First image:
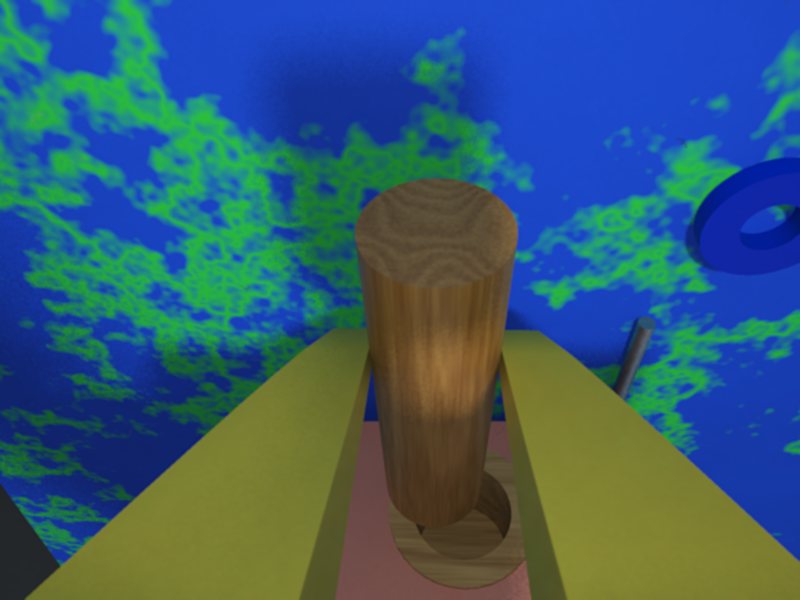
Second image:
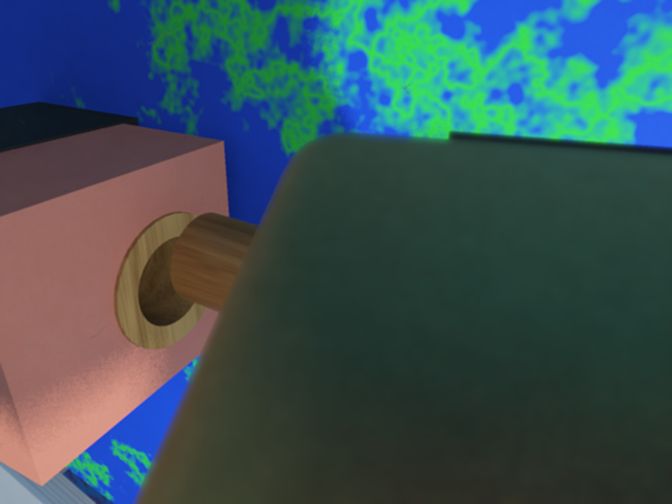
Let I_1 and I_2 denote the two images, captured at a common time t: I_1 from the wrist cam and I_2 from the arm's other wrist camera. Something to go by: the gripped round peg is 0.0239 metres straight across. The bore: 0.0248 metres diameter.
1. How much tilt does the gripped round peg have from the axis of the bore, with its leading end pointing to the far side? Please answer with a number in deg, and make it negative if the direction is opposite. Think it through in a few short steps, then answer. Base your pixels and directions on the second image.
Leading end at x=203, y=256
10 mm back along its center line: x=233, y=266
If it were straight, that would be at x=234, y=265
The difference has a component of 0.2 px to the far side
At about 2.18 px/mm, that's 0.2 / 2.18 = 0.1 mm
Its tail end leans asin(0.1 / 10) = 1° that way, so its leading end points to the near side
=> -1
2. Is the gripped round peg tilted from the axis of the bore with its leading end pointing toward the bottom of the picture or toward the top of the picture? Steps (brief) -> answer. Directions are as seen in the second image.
Leading end at x=203, y=256
10 mm back along its center line: x=233, y=266
If it were straight, that would be at x=234, y=265
The difference has a component of 1.5 px toward the bottom of the picture
At about 3.92 px/mm, that's 1.5 / 3.92 = 0.4 mm
Its tail end leans asin(0.4 / 10) = 2° that way, so its leading end points toward the top of the picture
=> Up
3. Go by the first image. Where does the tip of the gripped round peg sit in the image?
x=433, y=480
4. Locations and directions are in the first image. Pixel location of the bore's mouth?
x=462, y=509
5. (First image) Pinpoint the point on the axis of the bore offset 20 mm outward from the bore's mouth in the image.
x=462, y=474
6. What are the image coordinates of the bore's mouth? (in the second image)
x=173, y=281
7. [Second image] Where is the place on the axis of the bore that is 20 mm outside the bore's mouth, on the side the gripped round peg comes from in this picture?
x=235, y=301
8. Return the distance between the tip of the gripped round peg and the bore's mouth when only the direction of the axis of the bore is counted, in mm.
6.7 mm
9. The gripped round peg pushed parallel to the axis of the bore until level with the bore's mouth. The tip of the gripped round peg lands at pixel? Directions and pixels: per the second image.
x=183, y=251
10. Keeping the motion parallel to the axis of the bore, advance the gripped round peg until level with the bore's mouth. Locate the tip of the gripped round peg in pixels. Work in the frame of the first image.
x=434, y=491
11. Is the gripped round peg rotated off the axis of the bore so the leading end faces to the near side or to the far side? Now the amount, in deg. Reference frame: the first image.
Far side, 1 degree
